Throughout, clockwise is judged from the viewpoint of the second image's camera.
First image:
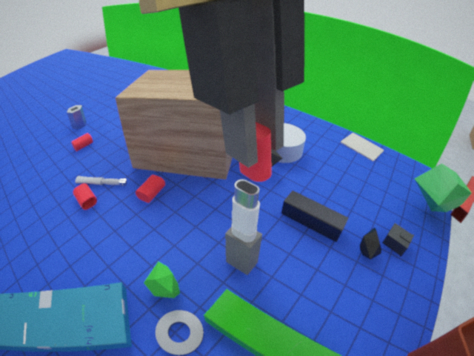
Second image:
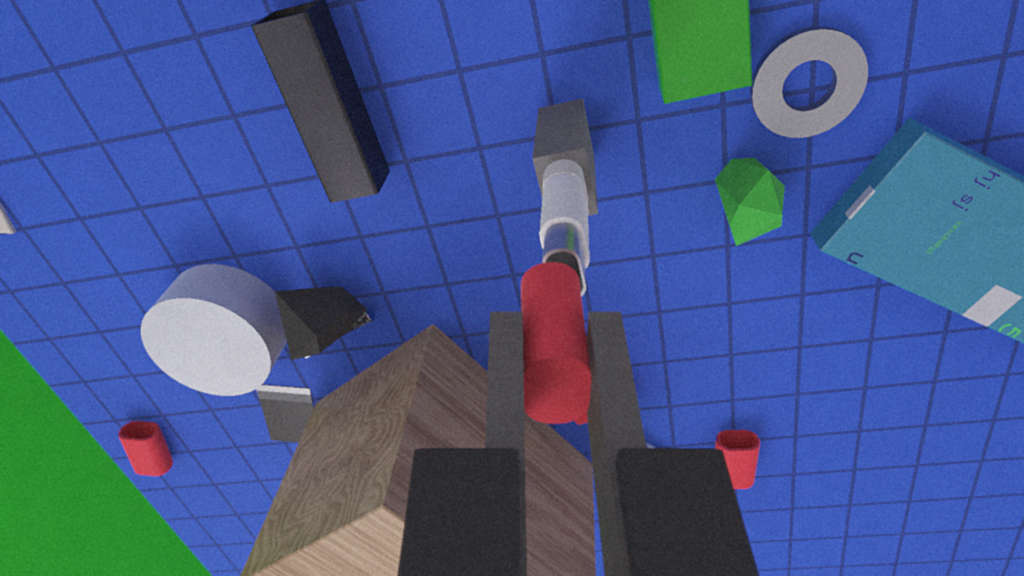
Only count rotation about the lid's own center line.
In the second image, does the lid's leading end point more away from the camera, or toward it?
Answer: away

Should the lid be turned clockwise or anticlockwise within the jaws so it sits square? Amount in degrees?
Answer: clockwise, 2 degrees
